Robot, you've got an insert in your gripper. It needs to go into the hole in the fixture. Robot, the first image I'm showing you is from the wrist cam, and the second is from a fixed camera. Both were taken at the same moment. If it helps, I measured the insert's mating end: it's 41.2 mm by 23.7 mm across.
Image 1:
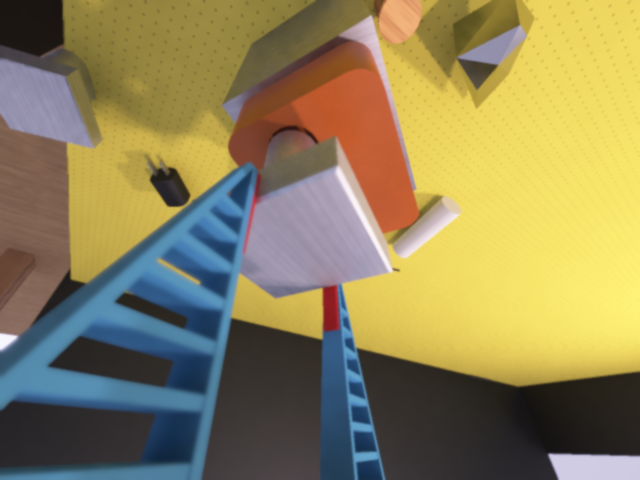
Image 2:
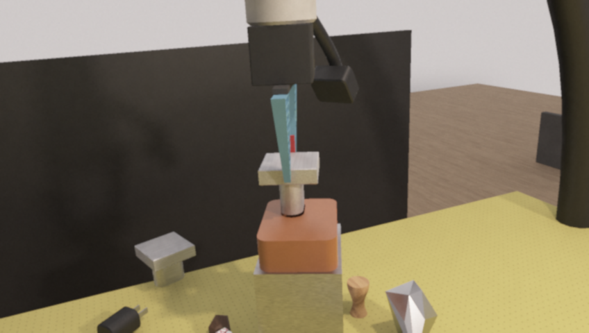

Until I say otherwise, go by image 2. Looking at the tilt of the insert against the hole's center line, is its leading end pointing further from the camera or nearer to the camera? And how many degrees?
Nearer, 0.1°
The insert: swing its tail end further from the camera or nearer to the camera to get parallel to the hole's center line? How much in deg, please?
Nearer, 0.1°
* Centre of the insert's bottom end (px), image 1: (302, 167)
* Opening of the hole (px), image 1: (303, 164)
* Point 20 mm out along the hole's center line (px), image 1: (301, 190)
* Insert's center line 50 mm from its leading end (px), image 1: (296, 249)
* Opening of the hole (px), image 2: (293, 209)
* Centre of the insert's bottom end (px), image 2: (292, 207)
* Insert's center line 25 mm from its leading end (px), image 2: (291, 185)
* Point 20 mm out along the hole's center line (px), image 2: (292, 192)
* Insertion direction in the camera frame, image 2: [0.05, 0.95, 0.31]
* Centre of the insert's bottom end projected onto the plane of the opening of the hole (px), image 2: (292, 209)
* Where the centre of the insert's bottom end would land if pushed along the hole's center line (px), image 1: (302, 164)
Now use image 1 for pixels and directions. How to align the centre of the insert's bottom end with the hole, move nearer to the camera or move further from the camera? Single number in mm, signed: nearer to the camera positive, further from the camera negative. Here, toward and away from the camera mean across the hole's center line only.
0.2
